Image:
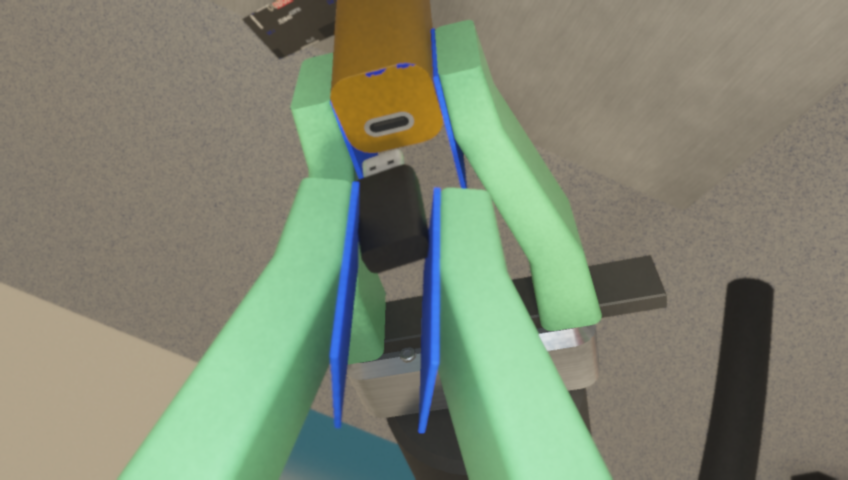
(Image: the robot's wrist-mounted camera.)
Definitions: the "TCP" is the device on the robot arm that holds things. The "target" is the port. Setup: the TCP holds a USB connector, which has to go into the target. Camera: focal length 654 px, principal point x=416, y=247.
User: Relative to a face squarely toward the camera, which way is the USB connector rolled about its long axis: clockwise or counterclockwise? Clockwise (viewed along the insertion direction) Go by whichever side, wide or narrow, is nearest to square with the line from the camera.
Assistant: counterclockwise
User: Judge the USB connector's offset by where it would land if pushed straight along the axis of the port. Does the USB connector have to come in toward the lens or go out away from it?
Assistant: out
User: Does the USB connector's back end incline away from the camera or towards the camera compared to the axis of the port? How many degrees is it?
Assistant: towards, 1°
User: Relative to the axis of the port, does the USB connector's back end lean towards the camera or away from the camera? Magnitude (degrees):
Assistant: towards, 1°
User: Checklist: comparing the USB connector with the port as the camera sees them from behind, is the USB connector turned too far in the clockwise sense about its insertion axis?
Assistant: No
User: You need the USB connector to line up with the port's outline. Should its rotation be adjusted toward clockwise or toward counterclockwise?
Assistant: It should be adjusted toward clockwise.
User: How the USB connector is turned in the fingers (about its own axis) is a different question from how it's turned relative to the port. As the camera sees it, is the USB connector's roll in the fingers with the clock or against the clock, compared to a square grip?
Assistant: against the clock
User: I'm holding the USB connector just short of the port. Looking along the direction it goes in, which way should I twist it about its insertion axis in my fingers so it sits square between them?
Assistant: Clockwise
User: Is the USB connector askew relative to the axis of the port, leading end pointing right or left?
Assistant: left
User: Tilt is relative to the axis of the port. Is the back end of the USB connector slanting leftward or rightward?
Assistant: It slants rightward.
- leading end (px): x=382, y=158
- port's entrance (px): x=389, y=124
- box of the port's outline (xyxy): [369, 116, 409, 132]
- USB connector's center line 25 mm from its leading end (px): x=396, y=254
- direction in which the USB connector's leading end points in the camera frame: [-0.13, -0.74, 0.66]
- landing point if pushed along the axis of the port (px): x=381, y=120
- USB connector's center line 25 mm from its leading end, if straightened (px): x=383, y=257
